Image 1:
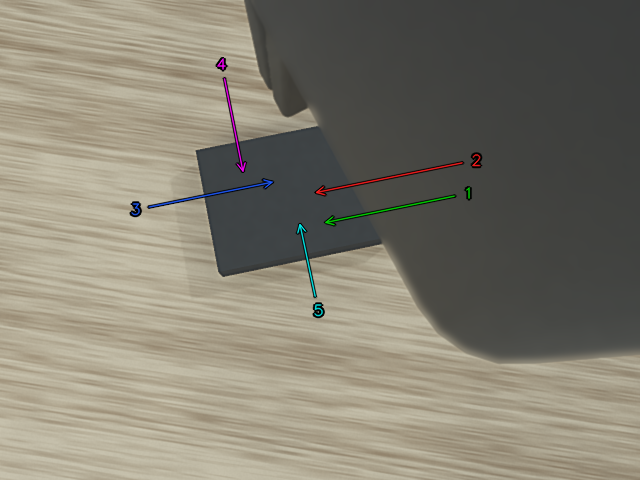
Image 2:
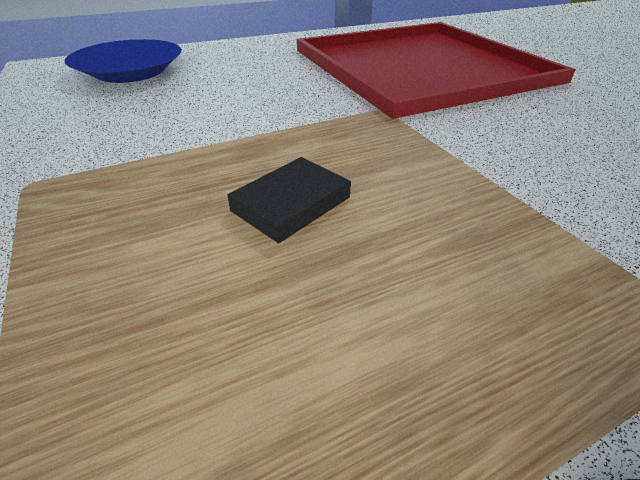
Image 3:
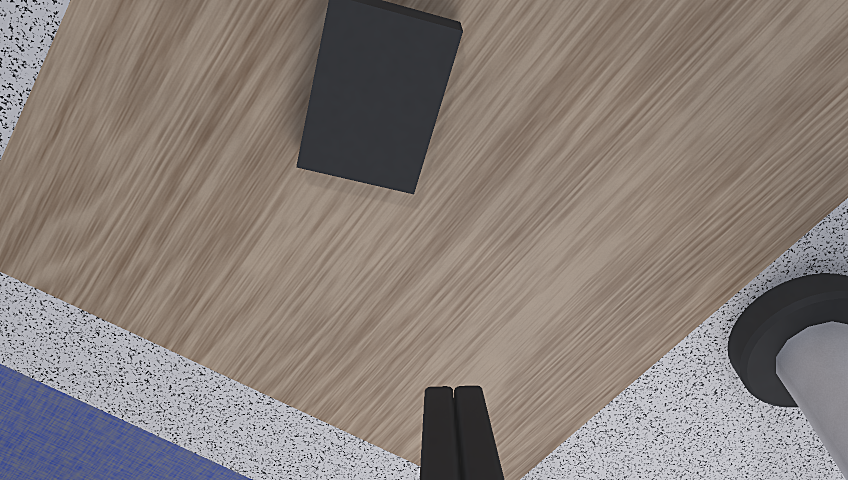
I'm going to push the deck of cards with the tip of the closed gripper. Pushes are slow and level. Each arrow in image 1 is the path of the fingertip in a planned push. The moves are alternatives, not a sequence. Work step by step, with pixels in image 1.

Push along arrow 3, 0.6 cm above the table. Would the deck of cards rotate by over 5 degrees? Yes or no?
Center of mass: (295, 196)
Path: (148, 207) to (271, 182)
Looking along the push, its line passes 1.0 cm left of the center of mass.
Pushing on the left turns it clockwise.
Answer: Yes

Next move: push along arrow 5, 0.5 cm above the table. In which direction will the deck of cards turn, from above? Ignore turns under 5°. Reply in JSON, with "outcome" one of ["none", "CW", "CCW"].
Center of mass: (295, 196)
Path: (315, 296) to (300, 224)
The line of the push goes through the center of mass.
That leaves almost no lever to turn it.
Answer: {"outcome": "none"}
